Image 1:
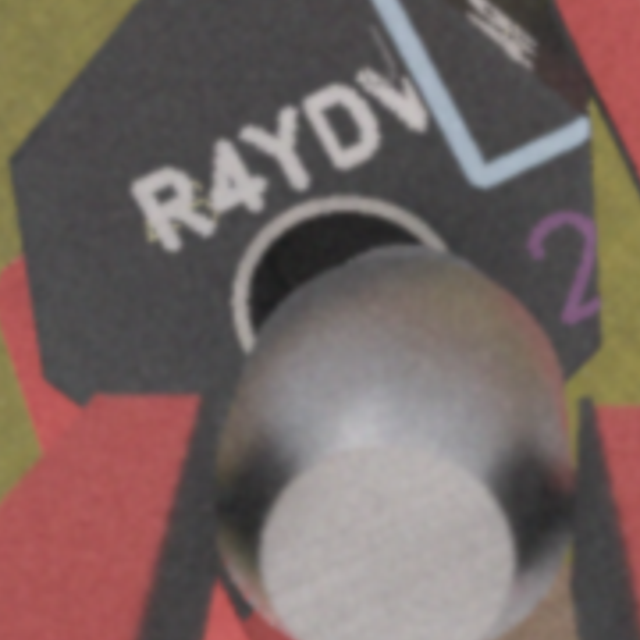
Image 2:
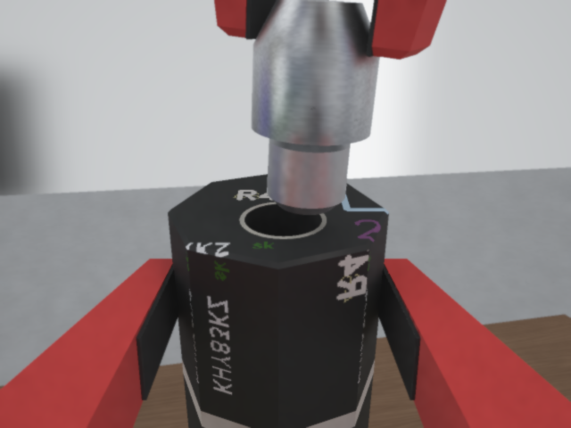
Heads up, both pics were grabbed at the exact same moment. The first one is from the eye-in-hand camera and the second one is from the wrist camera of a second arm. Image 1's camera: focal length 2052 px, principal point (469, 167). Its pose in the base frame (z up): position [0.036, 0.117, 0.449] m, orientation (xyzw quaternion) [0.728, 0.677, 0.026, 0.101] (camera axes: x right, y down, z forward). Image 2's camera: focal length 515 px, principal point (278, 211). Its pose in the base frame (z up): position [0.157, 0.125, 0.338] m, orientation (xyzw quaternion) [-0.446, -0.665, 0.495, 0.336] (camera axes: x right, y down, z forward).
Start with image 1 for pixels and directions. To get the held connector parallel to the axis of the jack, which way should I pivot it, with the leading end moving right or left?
Right
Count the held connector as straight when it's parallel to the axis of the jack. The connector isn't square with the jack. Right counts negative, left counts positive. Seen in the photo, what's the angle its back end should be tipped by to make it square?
2°
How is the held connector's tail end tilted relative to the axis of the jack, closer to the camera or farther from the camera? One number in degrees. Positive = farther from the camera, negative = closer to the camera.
-2
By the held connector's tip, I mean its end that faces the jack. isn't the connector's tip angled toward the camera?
no
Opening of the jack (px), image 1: (349, 307)
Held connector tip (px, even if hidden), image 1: (409, 333)
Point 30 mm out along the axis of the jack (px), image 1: (298, 502)
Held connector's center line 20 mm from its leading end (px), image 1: (398, 450)
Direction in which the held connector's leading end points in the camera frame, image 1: [0.01, -0.27, 0.96]
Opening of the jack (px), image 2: (283, 219)
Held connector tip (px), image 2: (305, 203)
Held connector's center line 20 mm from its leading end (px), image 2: (313, 93)
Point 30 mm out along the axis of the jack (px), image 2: (283, 55)
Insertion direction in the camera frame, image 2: [0.00, 0.91, 0.41]
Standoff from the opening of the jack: 4.1 mm
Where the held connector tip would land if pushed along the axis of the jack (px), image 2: (304, 224)
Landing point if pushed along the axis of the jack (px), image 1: (413, 310)
